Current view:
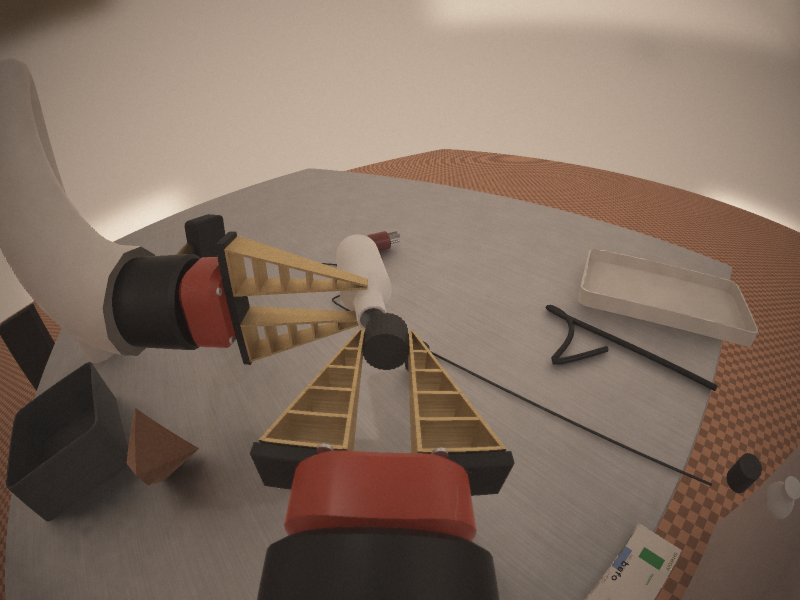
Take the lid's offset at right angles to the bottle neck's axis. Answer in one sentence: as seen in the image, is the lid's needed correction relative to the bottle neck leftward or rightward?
Its needed correction is leftward.
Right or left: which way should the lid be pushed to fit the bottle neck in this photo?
It should be pushed to the left.
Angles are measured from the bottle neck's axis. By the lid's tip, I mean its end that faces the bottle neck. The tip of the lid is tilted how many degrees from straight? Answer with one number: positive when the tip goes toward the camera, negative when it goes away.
-3°
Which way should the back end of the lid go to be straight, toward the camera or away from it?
Away from the camera, by 3°.
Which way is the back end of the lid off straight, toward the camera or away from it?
Toward the camera, by 3°.
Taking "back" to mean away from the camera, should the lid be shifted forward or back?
forward
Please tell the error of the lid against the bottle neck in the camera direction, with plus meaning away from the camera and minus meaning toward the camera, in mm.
+1.6 mm
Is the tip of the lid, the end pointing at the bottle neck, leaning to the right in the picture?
Yes
